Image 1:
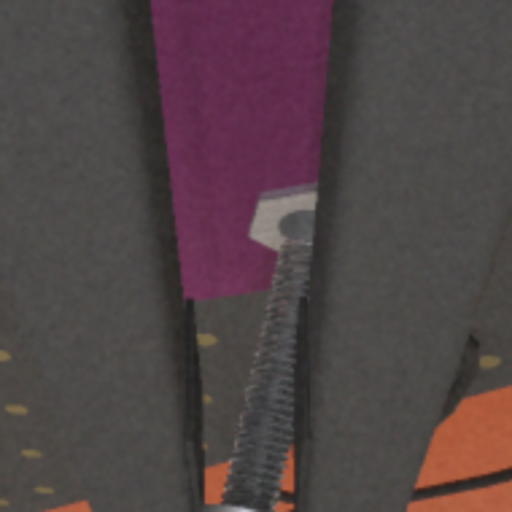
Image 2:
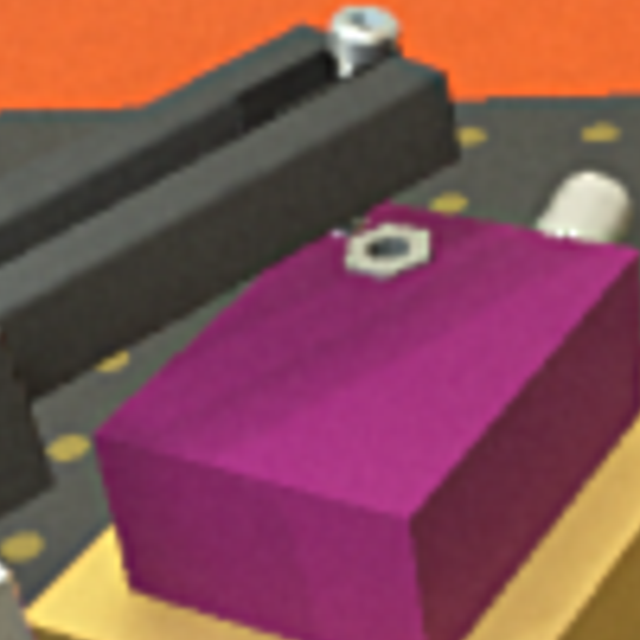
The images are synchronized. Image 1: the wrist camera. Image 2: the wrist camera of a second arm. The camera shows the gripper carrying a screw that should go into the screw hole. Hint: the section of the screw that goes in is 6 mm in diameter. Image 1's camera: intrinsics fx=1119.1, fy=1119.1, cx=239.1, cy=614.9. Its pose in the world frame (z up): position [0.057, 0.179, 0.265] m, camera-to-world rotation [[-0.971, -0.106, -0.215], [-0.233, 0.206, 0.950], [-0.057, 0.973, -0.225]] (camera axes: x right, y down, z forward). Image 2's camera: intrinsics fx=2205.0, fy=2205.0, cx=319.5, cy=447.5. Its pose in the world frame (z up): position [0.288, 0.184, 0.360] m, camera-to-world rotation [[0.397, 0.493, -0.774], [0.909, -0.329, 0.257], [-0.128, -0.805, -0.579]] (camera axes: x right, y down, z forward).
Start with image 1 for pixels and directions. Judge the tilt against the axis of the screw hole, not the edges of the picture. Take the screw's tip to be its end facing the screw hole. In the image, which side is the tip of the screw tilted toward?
Right
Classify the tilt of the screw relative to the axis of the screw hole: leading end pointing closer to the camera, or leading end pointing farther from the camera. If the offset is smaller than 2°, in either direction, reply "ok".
closer
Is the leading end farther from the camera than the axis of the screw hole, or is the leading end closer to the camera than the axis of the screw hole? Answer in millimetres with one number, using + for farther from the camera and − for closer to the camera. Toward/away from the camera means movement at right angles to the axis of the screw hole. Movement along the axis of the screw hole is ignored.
-7.0
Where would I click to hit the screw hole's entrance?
x=307, y=227
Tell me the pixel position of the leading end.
x=307, y=251
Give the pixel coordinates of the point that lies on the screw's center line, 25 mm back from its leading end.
x=253, y=484
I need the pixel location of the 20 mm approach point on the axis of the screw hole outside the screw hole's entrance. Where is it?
x=299, y=395
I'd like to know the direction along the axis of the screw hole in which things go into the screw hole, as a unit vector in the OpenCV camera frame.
[0.06, -0.97, 0.22]
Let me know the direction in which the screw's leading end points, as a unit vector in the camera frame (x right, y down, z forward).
[0.23, -0.97, 0.09]
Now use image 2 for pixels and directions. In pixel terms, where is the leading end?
x=345, y=224
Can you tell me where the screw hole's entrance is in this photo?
x=388, y=248
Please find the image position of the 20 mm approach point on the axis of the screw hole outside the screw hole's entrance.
x=372, y=127
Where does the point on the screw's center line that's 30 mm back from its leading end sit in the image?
x=364, y=38
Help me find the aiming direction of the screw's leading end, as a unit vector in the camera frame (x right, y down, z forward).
[-0.08, 0.77, 0.63]
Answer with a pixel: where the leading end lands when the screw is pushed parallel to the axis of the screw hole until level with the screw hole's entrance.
x=351, y=267
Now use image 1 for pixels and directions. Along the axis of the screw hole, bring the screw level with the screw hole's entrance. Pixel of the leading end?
x=310, y=189
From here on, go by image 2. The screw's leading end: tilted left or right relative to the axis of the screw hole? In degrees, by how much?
left, 12°
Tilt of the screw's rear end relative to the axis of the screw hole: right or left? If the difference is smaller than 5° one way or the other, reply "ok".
right
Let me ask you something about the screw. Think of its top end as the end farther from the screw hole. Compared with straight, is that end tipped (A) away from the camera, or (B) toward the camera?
B
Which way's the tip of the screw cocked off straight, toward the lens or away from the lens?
Away
